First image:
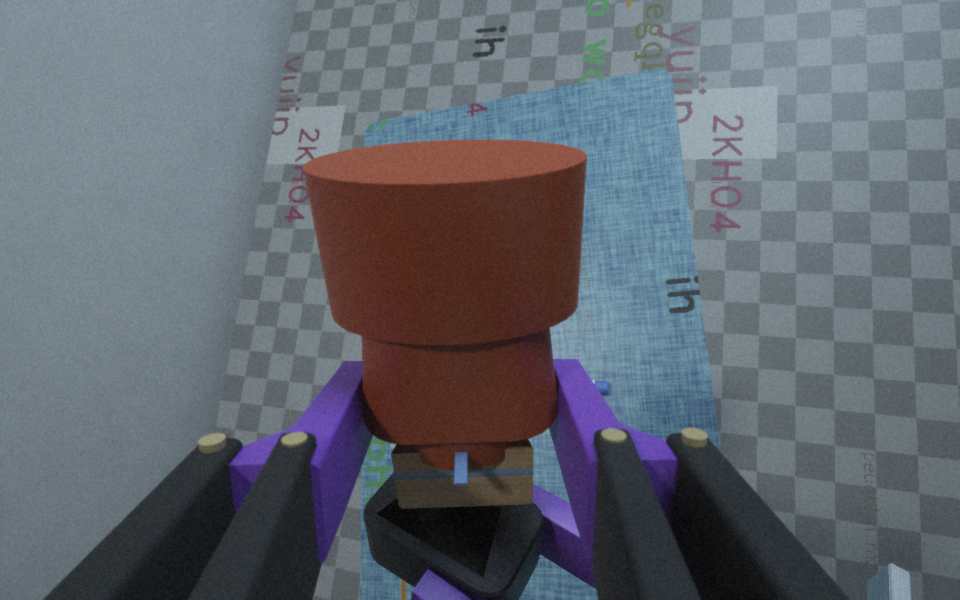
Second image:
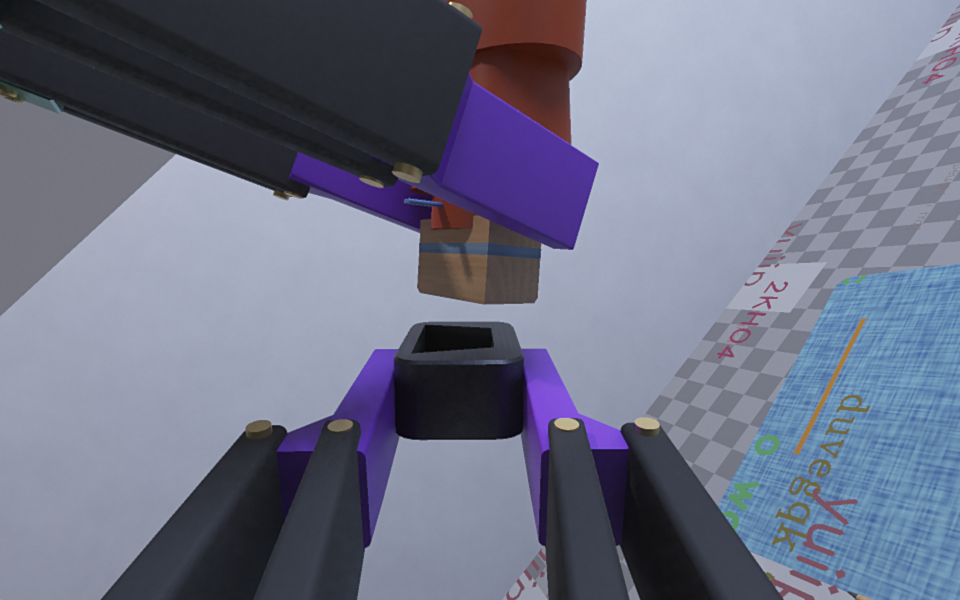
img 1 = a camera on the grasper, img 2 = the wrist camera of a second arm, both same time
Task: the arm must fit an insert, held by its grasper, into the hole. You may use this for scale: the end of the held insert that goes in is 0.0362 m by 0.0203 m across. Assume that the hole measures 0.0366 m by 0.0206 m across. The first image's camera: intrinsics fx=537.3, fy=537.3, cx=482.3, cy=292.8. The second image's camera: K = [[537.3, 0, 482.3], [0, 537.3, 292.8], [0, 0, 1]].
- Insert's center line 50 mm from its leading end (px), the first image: [456, 333]
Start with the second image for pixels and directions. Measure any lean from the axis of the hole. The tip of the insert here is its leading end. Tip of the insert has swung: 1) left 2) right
1
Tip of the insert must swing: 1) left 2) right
2
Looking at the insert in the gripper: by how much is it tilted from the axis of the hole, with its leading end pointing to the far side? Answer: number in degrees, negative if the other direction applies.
-5
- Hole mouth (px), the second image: [455, 337]
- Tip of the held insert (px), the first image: [466, 478]
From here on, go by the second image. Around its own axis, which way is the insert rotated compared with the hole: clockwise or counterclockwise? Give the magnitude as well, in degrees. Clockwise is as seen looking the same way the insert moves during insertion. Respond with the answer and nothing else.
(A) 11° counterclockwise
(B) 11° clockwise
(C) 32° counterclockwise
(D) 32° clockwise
C
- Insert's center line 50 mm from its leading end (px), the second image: [491, 111]
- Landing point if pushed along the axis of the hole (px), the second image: [479, 338]
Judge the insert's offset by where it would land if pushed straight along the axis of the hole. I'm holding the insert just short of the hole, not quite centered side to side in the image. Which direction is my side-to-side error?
Rightward.
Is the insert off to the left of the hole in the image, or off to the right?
It's off to the right.
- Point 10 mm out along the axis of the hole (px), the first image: [446, 494]
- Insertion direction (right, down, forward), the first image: [-0.01, 0.82, 0.57]
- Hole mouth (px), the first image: [447, 515]
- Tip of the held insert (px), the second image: [479, 298]
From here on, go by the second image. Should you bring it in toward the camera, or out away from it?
Out away from it
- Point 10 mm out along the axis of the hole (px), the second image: [455, 301]
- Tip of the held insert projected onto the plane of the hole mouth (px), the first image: [466, 502]
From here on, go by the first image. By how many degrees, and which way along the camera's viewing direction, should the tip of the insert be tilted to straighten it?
6° away from the camera
